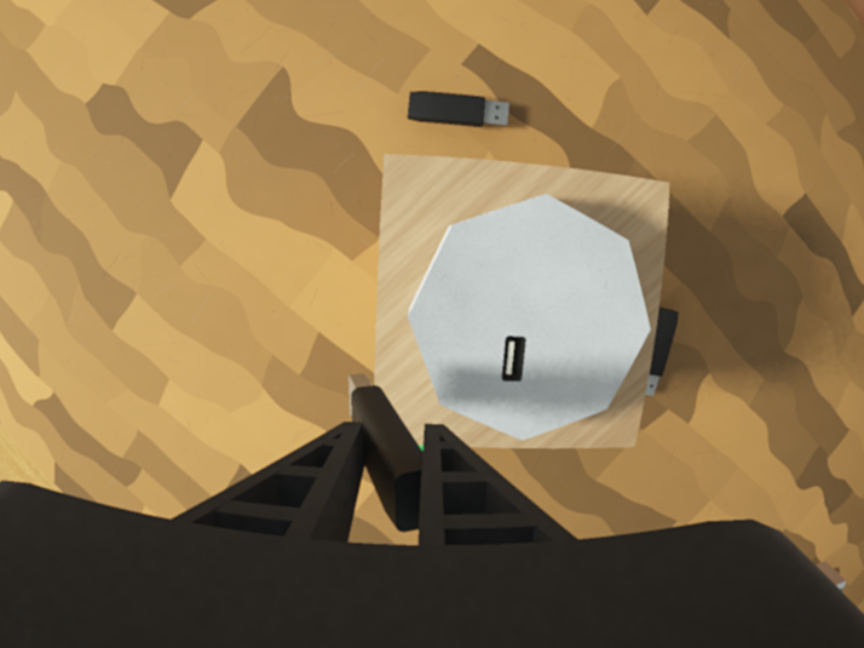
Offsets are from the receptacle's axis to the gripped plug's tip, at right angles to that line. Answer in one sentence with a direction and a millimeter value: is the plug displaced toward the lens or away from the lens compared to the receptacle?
It is displaced 4.9 mm away from the lens.
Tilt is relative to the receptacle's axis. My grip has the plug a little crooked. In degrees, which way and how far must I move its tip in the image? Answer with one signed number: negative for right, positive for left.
-20°
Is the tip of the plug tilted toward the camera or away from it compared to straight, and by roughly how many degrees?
Toward the camera, 5°
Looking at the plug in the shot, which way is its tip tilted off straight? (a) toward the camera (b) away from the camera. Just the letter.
a
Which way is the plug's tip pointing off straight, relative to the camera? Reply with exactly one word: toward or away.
toward
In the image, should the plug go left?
No
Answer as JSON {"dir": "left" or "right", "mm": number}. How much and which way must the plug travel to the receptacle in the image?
{"dir": "right", "mm": 43.7}
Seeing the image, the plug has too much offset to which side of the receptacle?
The left
